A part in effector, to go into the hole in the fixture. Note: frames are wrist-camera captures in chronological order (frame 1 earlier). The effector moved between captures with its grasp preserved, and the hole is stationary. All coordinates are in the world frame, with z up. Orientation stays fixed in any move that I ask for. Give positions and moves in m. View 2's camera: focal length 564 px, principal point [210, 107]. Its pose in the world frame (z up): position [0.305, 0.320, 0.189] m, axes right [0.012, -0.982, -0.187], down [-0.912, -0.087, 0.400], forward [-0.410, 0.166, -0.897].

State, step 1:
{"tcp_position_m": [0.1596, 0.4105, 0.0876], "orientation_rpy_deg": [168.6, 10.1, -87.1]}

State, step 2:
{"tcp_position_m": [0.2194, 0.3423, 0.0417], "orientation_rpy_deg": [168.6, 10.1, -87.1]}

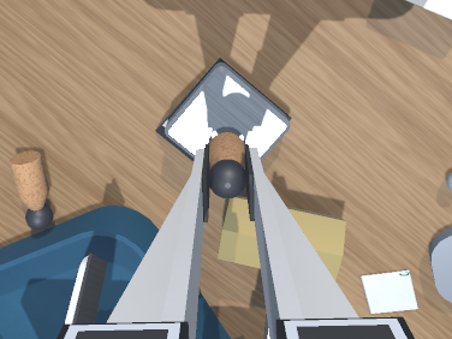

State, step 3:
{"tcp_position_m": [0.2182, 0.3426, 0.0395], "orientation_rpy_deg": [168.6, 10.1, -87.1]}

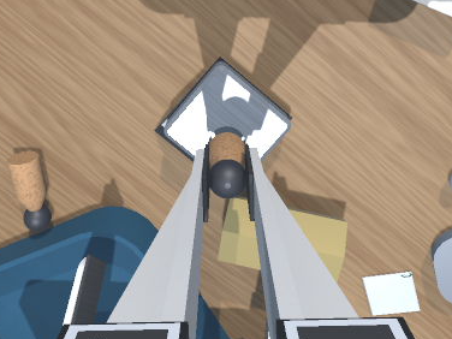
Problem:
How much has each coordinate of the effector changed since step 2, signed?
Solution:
[-0.0012, 0.0003, -0.0022]

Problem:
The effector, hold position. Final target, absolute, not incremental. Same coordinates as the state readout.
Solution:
[0.2182, 0.3426, 0.0395]
